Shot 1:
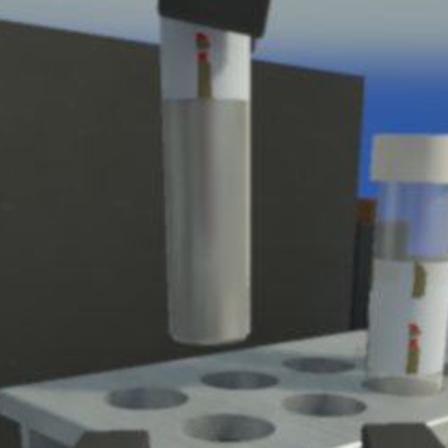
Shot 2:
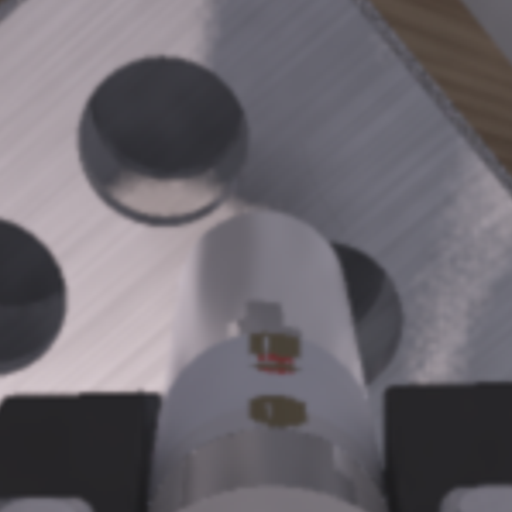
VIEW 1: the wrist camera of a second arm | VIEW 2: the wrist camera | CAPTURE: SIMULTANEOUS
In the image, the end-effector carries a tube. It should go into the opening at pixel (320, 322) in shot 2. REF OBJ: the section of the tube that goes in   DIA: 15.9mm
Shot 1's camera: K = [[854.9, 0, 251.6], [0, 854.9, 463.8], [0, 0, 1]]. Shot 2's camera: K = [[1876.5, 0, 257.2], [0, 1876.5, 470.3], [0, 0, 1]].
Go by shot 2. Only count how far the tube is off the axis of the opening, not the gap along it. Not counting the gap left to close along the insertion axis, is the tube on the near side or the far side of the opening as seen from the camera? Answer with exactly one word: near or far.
near
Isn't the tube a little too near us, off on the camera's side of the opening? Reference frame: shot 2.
Yes
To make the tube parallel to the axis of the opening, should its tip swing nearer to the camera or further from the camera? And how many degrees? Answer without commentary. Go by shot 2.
nearer, 1°
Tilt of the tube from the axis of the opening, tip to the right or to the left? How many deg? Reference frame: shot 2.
right, 1°
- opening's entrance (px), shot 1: [239, 380]
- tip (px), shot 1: [209, 336]
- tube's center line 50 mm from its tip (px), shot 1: [205, 62]
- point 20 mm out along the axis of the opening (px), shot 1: [241, 284]
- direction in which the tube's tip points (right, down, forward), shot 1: [0.00, 0.94, 0.35]
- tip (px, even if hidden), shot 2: [261, 290]
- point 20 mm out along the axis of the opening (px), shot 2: [331, 384]
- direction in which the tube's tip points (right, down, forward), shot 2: [0.00, -0.34, 0.94]
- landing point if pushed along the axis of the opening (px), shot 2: [259, 262]
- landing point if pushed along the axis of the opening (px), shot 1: [209, 387]
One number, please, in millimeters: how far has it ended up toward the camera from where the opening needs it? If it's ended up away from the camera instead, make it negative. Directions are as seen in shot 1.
+6.3 mm
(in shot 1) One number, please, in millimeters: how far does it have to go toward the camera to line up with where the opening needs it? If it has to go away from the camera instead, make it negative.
-6.3 mm
